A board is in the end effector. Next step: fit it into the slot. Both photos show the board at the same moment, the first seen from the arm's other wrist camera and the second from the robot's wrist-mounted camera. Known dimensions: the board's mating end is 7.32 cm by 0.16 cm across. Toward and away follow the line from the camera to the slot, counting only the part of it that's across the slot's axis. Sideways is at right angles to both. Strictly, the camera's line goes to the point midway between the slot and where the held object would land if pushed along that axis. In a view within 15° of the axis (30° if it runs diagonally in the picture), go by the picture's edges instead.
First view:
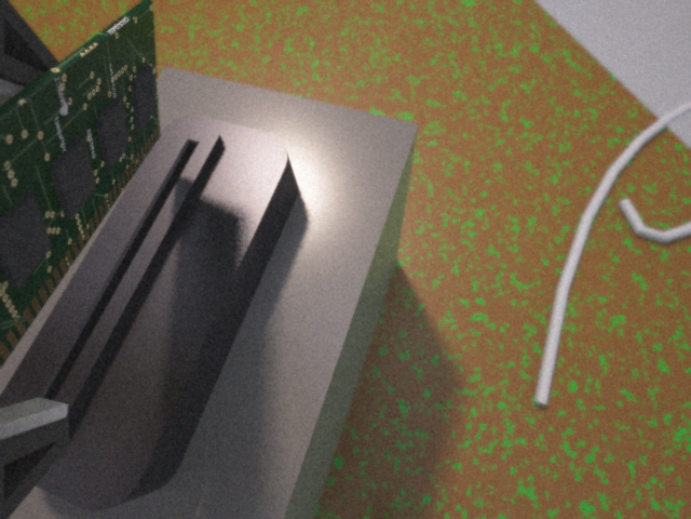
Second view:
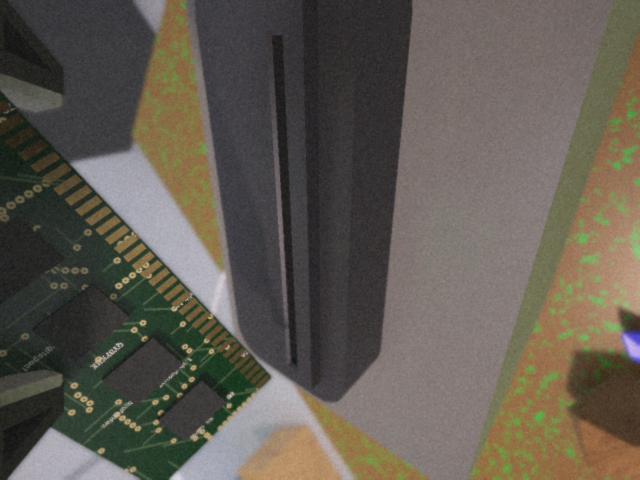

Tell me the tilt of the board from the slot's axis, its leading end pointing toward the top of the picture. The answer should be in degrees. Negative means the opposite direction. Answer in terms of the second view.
14
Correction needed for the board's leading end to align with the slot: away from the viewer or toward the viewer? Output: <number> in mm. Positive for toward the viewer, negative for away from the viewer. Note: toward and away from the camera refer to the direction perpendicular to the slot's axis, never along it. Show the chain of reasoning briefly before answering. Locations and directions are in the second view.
The second view: leading end at x=163, y=261, slot at x=285, y=237
The first view: leading end at x=85, y=238, slot at x=124, y=261
Let g be the gap along the axis, d the offset away from the second view's camera, and s the offset downward in the second view
s ≈ -5.6 mm
In the second view it looks 21.2 mm out along the axis: 0.78 g + 0.63 d + 0.03 s = 21.2
In the first view it looks 7.7 mm out along the axis: 0.62 g - 0.57 d + 0.53 s = 7.7
Solving: g = 22.6 mm, d = 5.9 mm
Final answer: 5.9
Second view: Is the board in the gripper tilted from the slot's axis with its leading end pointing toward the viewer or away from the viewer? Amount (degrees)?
25 deg toward
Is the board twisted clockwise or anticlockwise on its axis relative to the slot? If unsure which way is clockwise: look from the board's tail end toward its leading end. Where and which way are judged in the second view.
Anticlockwise
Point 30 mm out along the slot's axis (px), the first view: x=23, y=201
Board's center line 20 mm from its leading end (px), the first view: x=60, y=149
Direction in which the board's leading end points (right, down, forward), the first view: [-0.29, 0.64, 0.72]
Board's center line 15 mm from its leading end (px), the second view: x=87, y=321
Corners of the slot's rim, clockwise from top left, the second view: x=269, y=39, x=279, y=39, x=296, y=366, x=288, y=361
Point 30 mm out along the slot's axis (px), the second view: x=148, y=306
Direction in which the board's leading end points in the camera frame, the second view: [0.72, -0.64, 0.28]
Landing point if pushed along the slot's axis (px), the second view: x=258, y=220
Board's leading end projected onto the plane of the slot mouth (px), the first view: x=149, y=276
